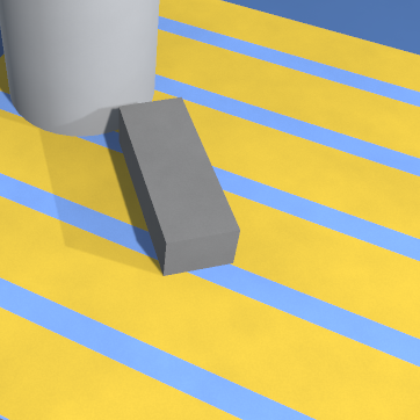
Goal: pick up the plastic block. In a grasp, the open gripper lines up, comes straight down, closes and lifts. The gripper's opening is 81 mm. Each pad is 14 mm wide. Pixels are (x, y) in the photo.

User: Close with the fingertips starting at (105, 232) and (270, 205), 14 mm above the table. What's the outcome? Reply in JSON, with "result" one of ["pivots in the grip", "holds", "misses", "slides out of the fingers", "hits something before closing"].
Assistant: {"result": "holds"}
